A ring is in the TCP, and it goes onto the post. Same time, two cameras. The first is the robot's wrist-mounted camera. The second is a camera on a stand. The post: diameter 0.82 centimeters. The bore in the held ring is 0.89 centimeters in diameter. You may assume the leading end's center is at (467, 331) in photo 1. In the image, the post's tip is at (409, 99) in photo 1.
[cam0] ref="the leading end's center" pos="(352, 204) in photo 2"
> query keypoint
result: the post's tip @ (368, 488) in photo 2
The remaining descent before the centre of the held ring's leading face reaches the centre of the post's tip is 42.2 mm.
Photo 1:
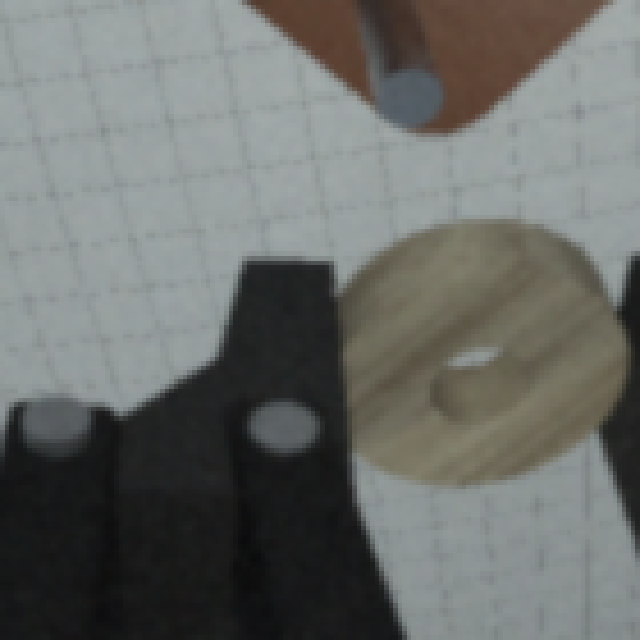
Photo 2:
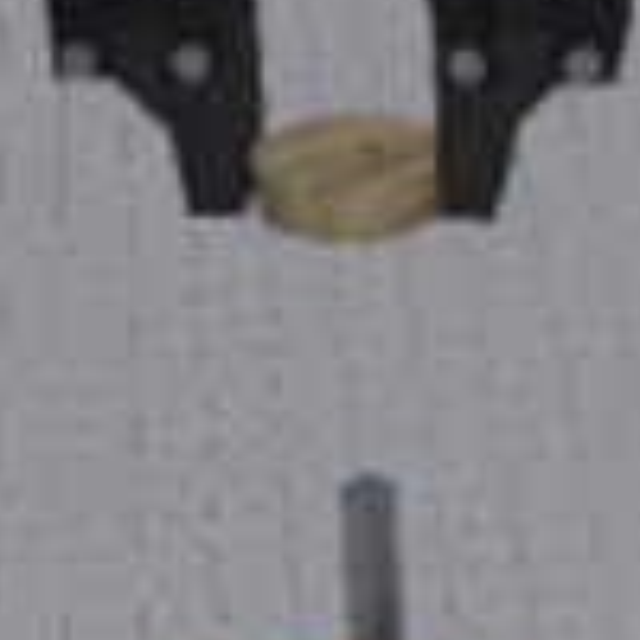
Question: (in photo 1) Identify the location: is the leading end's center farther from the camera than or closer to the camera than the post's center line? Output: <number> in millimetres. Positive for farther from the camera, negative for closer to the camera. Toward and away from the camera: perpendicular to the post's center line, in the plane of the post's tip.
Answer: +0.2
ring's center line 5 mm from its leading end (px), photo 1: (476, 367)
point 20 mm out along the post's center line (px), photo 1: (433, 193)
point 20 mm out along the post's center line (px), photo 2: (361, 356)
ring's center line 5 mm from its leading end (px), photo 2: (351, 169)
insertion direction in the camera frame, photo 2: [0.06, 0.83, 0.55]
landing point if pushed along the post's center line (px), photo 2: (368, 487)
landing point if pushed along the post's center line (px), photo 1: (409, 100)

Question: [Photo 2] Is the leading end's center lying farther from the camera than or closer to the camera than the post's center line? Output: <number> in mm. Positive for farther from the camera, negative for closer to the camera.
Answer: +0.2

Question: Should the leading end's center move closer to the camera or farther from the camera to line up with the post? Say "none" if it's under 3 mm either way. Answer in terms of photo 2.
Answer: none

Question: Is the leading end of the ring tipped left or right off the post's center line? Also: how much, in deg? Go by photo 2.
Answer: 0°
